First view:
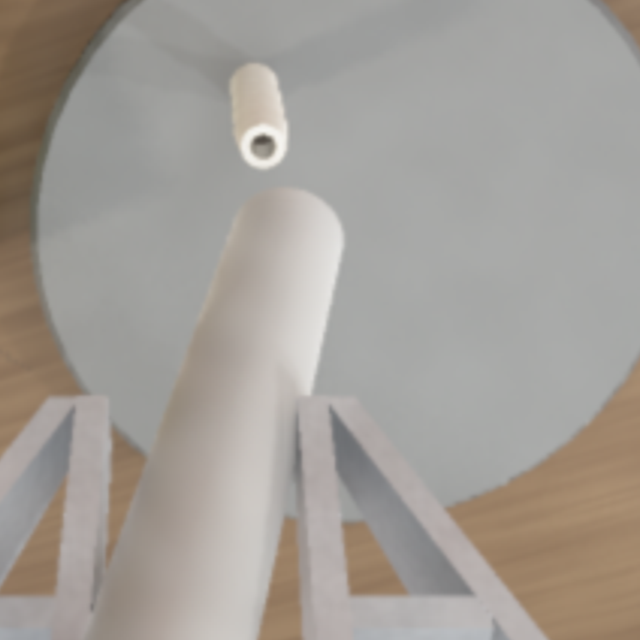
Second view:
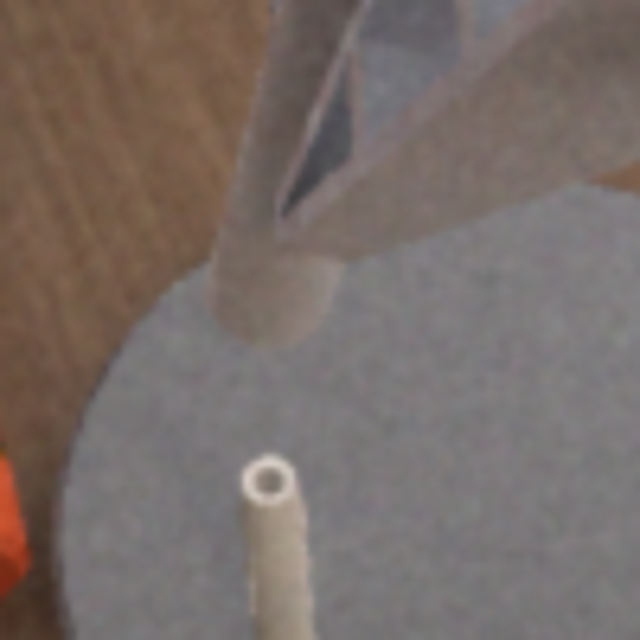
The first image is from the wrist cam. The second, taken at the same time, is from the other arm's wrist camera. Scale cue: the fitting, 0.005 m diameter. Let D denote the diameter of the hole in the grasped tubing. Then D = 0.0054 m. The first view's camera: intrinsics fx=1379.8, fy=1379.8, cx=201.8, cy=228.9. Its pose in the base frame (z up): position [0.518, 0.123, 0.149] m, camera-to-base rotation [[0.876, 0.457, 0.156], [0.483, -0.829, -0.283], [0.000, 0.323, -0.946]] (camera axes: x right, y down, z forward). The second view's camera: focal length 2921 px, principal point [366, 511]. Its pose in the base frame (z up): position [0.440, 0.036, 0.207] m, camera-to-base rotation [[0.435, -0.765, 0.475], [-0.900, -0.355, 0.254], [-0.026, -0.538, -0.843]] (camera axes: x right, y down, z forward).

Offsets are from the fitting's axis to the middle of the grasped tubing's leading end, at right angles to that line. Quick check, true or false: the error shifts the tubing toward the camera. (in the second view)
False

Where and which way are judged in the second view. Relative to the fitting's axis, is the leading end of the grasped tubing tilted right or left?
Left

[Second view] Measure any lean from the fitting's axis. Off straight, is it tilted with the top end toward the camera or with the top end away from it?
Top toward

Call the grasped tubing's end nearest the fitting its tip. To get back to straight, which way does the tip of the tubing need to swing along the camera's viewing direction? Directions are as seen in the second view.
Toward the camera
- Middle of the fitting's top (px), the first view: [263, 146]
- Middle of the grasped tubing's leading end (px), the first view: [287, 234]
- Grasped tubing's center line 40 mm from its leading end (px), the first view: [176, 621]
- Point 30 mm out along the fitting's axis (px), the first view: [281, 263]
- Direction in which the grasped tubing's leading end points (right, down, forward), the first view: [0.19, -0.48, 0.85]
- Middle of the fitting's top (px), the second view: [269, 480]
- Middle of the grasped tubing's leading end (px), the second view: [266, 294]
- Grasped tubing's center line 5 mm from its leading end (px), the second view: [277, 260]
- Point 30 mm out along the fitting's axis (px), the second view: [243, 222]
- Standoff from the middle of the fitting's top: 21.1 mm
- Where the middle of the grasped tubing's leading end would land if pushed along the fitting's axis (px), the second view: [282, 468]
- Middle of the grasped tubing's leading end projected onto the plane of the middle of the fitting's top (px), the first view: [274, 157]

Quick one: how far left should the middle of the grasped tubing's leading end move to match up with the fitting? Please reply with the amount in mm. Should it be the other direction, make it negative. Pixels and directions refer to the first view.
0.8
